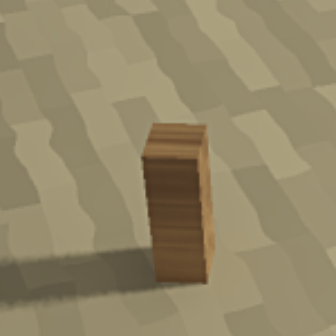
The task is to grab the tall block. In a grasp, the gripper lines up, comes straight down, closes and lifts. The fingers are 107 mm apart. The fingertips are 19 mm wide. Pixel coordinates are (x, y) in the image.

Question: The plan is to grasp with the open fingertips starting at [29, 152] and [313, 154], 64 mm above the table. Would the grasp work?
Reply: No
